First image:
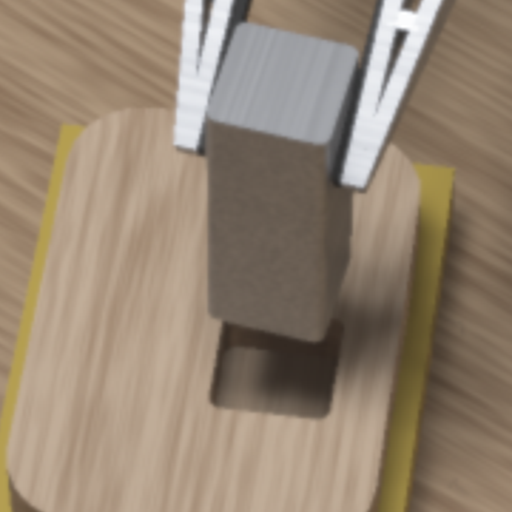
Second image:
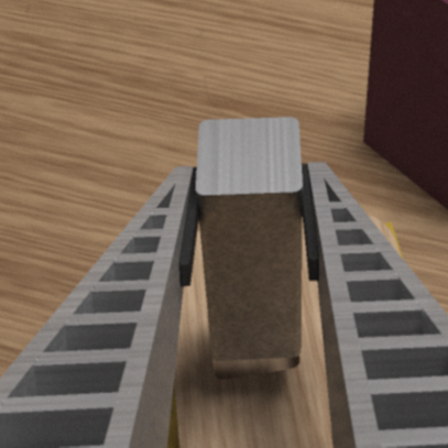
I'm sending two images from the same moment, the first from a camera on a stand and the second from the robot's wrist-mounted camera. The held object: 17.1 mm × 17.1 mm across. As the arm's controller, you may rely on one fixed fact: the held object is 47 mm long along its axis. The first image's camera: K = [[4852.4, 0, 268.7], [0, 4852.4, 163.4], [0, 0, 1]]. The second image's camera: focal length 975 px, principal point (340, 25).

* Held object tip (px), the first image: (279, 282)
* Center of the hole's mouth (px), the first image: (276, 363)
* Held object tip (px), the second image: (256, 320)
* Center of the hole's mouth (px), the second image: (252, 336)
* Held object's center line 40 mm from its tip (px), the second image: (250, 183)
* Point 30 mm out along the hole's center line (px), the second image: (250, 244)
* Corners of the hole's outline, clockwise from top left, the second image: (206, 307), (287, 295), (301, 366), (215, 381)
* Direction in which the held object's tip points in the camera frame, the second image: [-0.03, 0.78, 0.63]
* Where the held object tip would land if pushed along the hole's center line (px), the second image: (257, 357)
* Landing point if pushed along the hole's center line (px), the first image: (280, 333)
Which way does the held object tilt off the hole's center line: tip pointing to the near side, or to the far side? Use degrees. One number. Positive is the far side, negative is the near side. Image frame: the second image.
+0.2
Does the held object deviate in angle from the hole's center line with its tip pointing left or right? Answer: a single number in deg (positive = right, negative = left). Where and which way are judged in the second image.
+0.6
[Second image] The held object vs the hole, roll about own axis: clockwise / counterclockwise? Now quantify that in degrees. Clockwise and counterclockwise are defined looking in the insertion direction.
Clockwise, 7.5 deg
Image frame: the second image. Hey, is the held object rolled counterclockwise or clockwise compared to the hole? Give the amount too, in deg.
Clockwise, 7.5 deg
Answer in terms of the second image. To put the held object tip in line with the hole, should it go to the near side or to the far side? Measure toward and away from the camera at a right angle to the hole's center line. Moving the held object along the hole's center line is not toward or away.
Far side
